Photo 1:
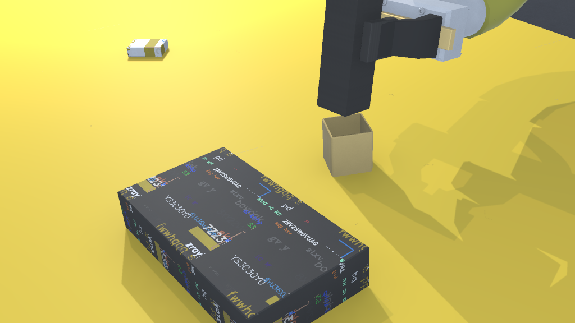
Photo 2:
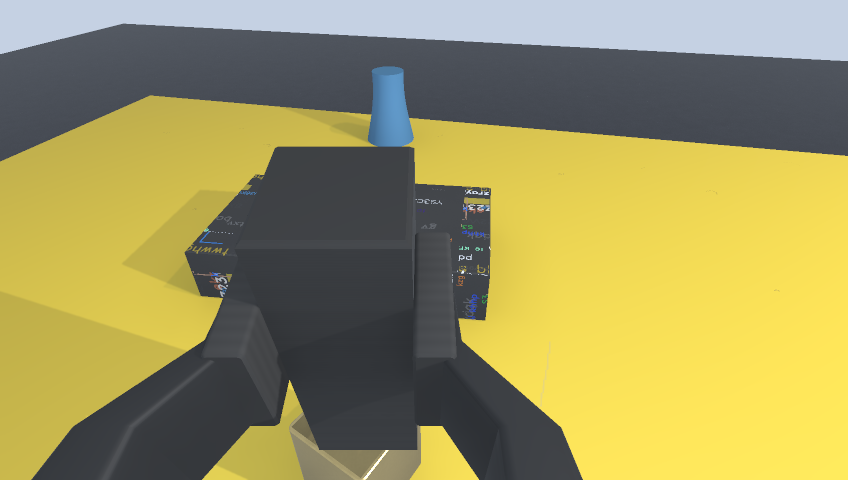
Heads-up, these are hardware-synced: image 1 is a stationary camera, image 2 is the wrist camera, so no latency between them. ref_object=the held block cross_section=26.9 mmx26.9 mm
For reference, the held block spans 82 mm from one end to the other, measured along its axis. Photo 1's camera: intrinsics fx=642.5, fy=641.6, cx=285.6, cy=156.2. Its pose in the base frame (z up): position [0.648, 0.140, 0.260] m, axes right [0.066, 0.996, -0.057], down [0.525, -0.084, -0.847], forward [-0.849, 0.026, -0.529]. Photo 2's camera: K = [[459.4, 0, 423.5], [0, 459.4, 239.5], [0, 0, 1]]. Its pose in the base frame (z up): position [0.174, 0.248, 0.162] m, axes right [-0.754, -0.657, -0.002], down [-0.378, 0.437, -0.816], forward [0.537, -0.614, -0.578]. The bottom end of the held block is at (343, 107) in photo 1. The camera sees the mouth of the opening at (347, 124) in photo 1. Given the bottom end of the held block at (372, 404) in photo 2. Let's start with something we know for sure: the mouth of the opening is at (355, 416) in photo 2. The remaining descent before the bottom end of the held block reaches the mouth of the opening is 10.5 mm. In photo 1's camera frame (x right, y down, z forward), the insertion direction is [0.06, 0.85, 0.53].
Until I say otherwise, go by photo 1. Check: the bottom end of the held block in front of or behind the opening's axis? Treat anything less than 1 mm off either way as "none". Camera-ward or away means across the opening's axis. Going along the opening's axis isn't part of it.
Behind
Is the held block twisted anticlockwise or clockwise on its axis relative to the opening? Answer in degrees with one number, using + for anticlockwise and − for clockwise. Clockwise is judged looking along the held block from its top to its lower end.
34
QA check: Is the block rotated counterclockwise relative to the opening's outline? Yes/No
Yes
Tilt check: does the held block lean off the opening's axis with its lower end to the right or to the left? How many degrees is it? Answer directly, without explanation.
Left, 6 deg
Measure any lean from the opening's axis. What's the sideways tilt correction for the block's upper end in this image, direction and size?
Left, 6°
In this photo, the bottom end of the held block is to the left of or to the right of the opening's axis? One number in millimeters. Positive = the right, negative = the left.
-2.6
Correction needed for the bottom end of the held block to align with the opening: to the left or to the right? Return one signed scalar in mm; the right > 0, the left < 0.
2.6
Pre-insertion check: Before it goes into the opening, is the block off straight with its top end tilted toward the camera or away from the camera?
Its top end is tilted 8° away from the camera.
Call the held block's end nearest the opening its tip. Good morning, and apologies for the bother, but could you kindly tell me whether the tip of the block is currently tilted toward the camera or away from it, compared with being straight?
Toward
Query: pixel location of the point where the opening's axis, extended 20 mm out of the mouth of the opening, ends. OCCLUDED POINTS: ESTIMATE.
(346, 100)
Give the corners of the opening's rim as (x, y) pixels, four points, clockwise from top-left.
(323, 118), (360, 113), (371, 131), (332, 137)
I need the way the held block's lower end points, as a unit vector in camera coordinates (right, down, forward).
[-0.06, 0.90, 0.42]
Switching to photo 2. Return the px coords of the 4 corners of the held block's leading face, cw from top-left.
(336, 366), (415, 366), (413, 447), (323, 447)
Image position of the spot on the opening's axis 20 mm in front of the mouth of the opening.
(349, 375)
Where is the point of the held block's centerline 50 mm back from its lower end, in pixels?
(354, 301)
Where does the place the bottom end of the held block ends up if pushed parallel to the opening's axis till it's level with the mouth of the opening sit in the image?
(374, 425)
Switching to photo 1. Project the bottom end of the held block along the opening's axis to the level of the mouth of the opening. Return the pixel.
(343, 120)
